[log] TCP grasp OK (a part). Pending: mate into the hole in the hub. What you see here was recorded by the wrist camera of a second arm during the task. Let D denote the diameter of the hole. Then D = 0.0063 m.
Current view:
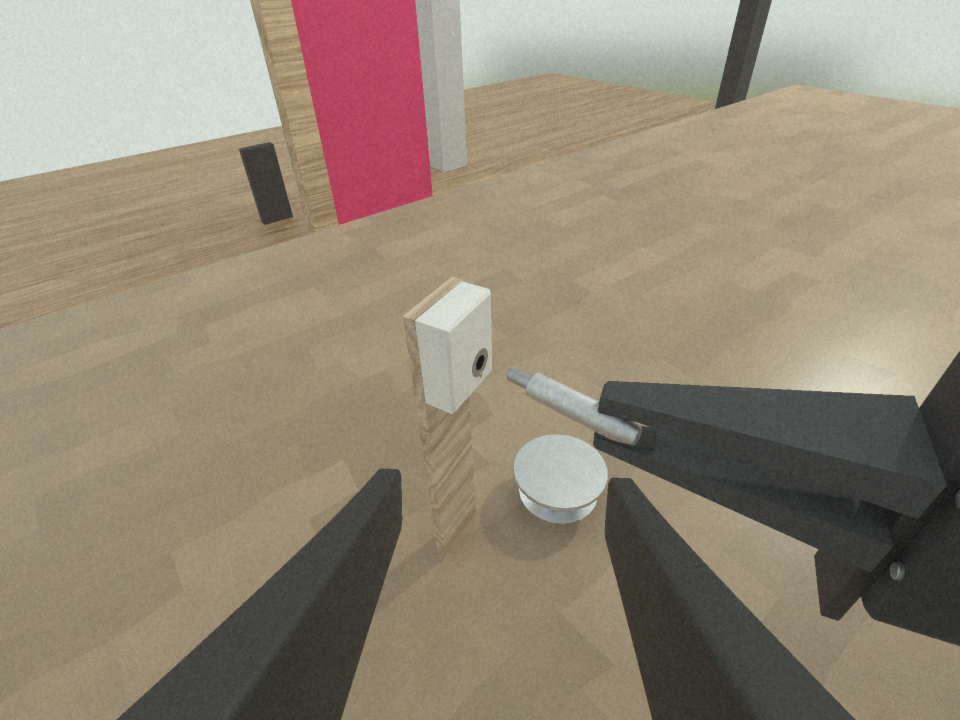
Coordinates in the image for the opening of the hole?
(480, 362)
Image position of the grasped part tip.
(509, 372)
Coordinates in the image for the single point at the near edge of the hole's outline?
(476, 361)
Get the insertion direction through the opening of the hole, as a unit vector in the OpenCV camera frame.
[-0.86, -0.30, 0.42]
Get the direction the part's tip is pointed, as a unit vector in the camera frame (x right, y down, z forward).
[-0.77, -0.39, 0.51]
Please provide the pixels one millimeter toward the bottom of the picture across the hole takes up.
2.7
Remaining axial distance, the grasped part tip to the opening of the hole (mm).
11 mm
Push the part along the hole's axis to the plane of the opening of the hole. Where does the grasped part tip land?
(483, 363)
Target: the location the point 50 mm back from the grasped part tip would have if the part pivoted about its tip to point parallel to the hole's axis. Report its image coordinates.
(642, 419)
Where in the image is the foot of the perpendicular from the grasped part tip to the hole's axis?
(505, 371)
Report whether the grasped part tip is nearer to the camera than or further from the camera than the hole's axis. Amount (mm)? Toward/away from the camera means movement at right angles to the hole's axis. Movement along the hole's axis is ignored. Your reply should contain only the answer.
Further, 4 mm
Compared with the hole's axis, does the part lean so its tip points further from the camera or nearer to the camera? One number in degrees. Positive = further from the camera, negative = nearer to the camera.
6
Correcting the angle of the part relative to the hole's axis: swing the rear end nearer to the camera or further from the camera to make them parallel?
Further
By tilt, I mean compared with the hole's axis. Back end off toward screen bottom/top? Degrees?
Toward screen bottom, 6°
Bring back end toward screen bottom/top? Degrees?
Toward screen top, 6°
